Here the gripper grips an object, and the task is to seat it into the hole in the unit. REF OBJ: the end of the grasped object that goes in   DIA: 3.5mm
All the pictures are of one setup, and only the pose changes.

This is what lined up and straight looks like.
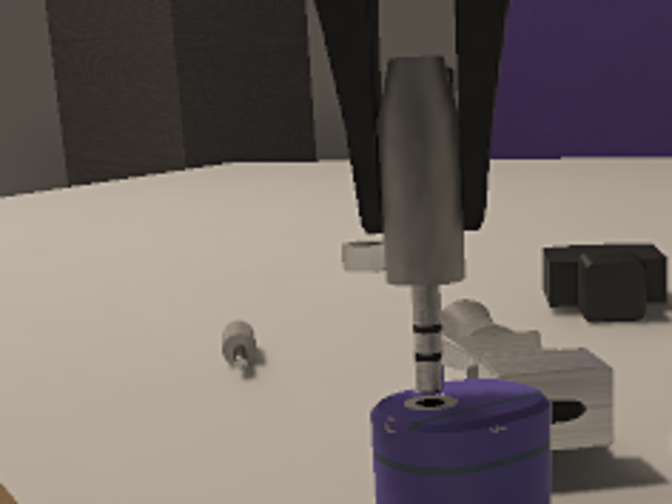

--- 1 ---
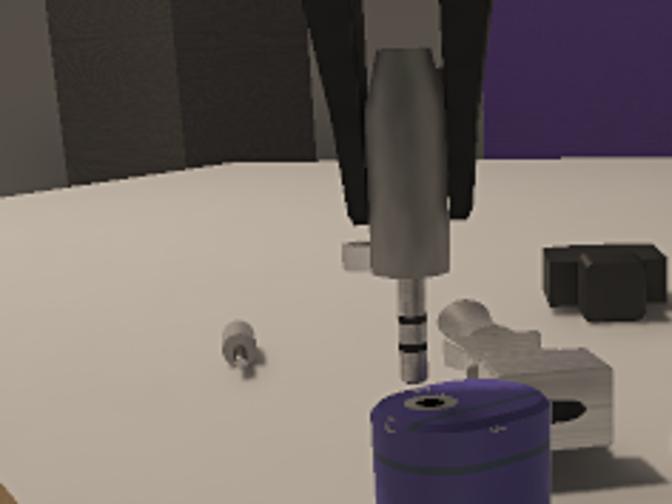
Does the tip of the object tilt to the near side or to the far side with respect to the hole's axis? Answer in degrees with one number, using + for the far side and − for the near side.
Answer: 2
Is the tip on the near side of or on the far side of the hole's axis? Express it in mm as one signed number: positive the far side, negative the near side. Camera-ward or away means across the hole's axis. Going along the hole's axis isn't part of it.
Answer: 1
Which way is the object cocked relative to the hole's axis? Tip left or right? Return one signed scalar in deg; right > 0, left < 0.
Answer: -1
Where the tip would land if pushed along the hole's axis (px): (415, 400)
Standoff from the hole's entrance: 2 mm

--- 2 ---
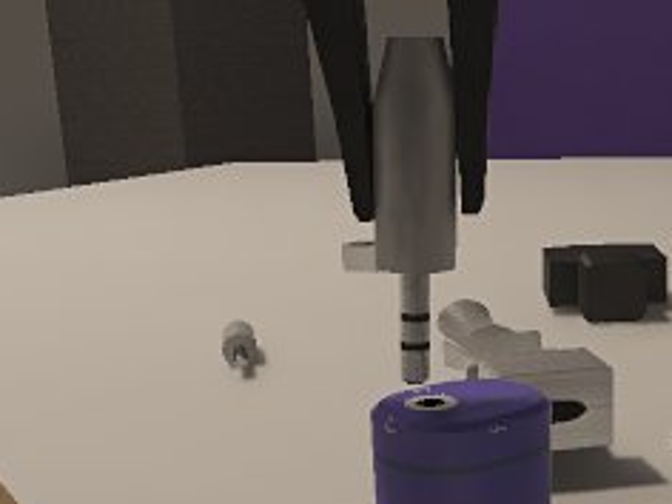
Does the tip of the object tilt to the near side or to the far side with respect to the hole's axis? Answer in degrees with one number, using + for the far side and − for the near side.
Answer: 1
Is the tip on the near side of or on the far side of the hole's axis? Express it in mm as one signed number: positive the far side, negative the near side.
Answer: -3
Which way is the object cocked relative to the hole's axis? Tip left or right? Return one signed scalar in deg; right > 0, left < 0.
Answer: -3
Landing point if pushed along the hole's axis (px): (416, 409)
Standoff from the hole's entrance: 4 mm

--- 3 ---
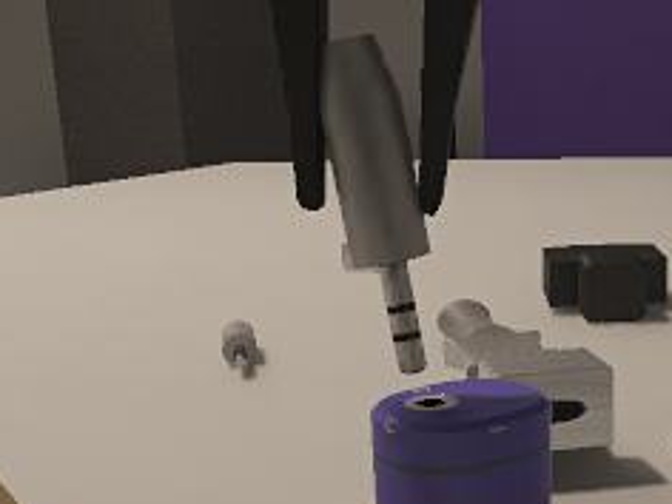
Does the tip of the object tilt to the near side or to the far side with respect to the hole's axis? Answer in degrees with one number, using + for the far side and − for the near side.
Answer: -2
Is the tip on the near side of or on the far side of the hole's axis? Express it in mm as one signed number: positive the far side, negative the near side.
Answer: 0
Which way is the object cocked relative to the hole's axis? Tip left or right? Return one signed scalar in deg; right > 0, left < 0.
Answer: 8
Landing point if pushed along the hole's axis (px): (415, 404)
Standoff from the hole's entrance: 4 mm

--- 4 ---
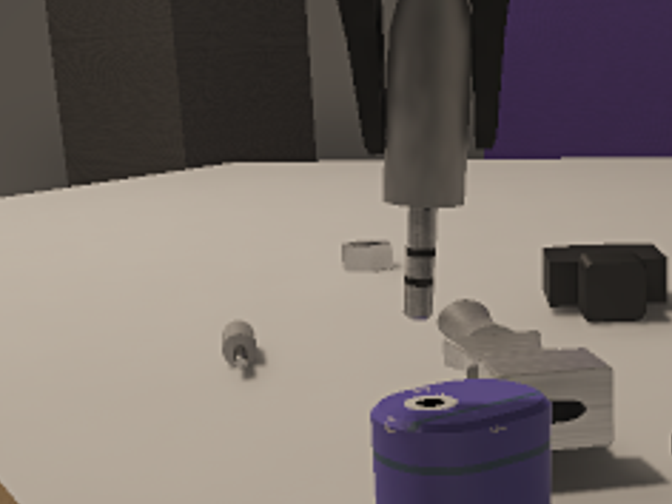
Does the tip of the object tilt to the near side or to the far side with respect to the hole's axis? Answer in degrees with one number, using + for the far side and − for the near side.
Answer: 3
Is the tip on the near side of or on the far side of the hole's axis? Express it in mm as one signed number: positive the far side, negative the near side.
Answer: -1
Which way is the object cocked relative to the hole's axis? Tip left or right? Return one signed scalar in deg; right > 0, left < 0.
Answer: -5
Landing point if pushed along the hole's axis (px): (421, 404)
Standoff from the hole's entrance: 11 mm

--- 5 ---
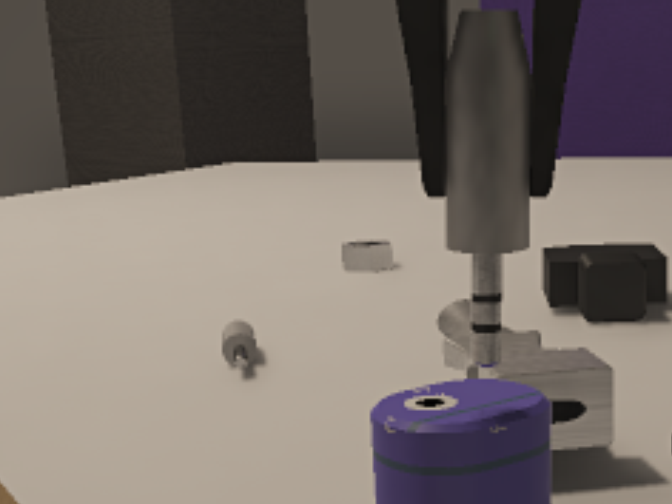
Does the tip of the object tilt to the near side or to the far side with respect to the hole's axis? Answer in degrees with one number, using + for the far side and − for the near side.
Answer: 2
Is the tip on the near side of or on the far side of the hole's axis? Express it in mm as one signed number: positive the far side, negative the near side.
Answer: -5
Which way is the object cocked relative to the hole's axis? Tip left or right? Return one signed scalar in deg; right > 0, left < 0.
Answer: -2
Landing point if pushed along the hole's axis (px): (487, 411)
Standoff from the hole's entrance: 6 mm

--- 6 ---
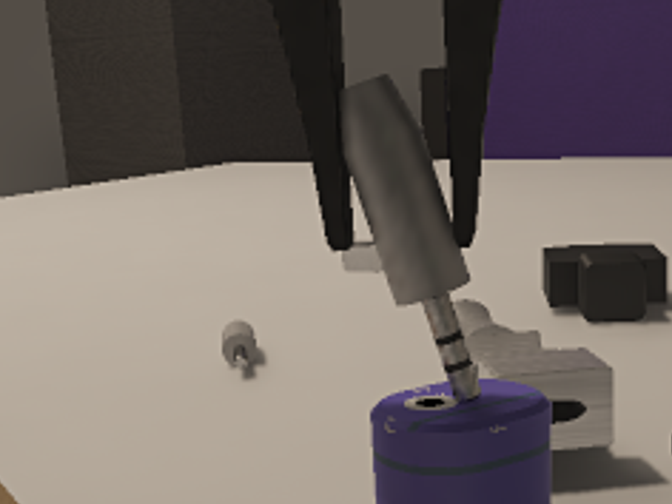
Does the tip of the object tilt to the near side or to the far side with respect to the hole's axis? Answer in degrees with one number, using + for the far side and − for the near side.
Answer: -2
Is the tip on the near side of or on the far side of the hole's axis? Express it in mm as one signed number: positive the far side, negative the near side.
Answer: -1
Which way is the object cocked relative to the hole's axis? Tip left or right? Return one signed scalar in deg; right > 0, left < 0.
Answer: 16
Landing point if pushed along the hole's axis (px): (469, 403)
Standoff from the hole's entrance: 0 mm

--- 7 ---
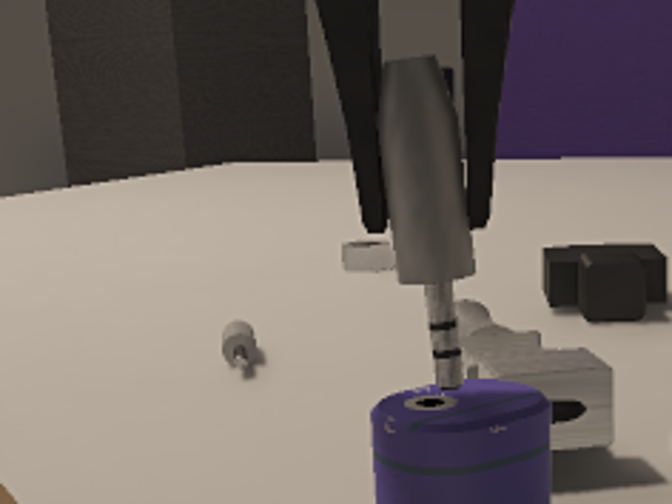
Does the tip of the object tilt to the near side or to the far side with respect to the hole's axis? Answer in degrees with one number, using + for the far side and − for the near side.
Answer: -1
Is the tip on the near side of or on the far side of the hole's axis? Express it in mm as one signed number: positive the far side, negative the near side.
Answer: 1
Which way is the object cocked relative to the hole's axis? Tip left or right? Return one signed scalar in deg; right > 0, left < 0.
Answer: 5
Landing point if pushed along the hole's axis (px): (451, 399)
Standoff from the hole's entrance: 1 mm
